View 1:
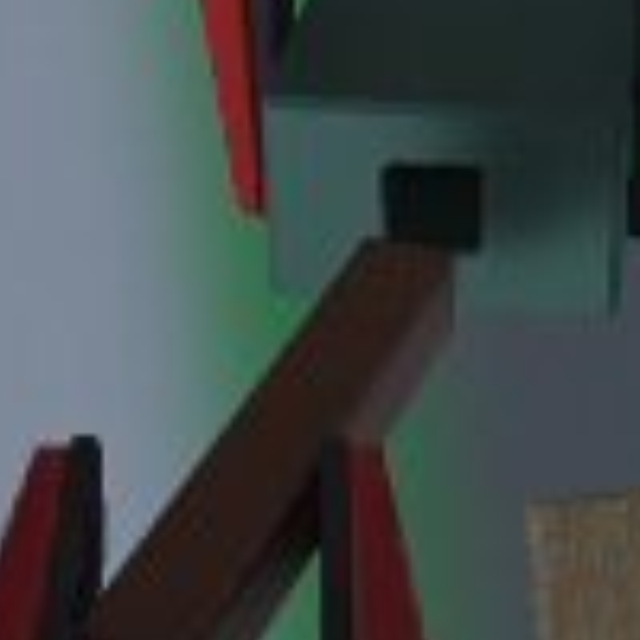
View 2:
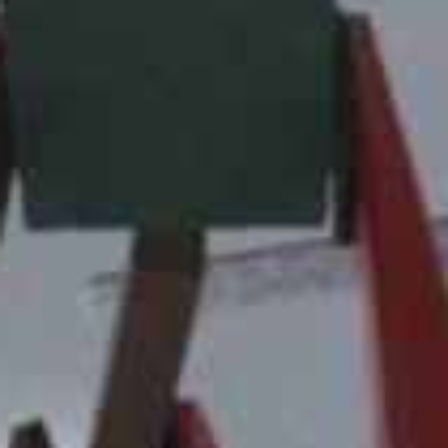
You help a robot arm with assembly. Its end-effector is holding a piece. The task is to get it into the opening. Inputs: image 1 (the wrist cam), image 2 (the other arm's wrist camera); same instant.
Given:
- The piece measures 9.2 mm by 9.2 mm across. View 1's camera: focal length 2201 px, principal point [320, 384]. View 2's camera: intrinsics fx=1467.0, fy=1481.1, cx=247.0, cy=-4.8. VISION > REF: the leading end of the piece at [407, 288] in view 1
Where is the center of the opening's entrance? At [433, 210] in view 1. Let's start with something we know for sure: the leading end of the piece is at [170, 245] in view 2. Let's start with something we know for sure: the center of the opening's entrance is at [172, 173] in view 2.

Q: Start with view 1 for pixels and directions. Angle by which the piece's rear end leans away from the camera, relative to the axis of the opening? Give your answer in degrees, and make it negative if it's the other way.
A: 4
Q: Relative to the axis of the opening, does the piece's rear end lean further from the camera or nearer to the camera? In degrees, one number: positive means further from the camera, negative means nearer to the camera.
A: 4
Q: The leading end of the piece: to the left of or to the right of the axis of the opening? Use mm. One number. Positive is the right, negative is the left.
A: -0.3
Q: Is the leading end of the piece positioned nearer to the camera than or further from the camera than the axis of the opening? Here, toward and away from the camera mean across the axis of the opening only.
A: Further
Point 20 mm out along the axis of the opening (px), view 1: [402, 319]
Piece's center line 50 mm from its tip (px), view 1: [175, 628]
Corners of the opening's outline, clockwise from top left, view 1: [383, 162], [484, 168], [482, 257], [384, 251]
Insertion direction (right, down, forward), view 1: [0.18, -0.54, 0.82]
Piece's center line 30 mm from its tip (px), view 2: [133, 407]
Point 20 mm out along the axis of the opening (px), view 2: [177, 297]
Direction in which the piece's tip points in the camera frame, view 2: [0.20, -0.81, -0.55]
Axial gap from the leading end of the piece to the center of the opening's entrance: 12.4 mm
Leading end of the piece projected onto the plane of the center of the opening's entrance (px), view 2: [167, 166]
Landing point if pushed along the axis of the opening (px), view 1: [426, 222]
